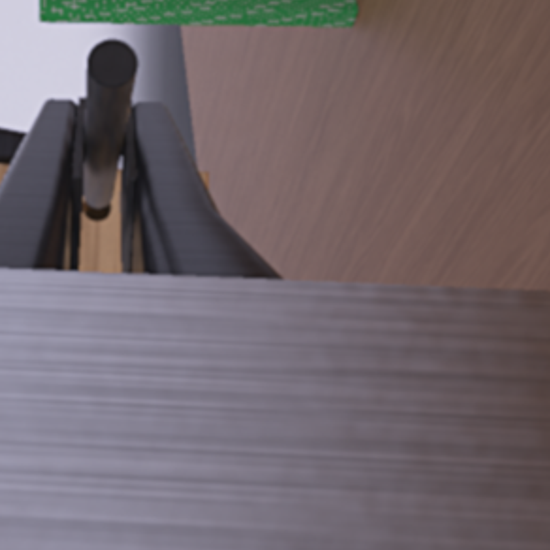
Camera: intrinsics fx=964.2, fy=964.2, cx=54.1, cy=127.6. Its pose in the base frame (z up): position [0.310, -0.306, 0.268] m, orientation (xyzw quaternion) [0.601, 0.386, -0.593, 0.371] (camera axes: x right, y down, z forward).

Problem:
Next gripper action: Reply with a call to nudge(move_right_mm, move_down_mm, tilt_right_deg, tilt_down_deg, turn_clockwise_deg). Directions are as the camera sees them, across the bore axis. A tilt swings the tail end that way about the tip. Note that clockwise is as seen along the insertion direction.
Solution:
nudge(0.0, 0.0, 0, 0, 0)
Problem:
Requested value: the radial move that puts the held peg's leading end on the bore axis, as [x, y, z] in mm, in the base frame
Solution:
[0.0, 0.0, 0.0]
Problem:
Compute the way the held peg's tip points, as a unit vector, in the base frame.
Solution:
[-0.19, -0.98, -0.05]
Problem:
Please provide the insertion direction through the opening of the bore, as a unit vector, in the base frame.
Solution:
[-0.19, -0.98, -0.05]
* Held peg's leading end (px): [98, 193]
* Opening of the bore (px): [97, 207]
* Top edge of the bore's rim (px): [97, 192]
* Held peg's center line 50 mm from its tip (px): [109, 93]
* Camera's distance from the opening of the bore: 14.9 cm
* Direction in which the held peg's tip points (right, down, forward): [0.02, 0.25, 0.97]
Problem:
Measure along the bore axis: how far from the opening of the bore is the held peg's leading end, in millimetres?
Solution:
Unclear from nearly end-on: roughly 0 to 14 mm. A side view would help.
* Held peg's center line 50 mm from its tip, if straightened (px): [106, 93]
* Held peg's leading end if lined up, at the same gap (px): [98, 193]
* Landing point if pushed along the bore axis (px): [97, 207]
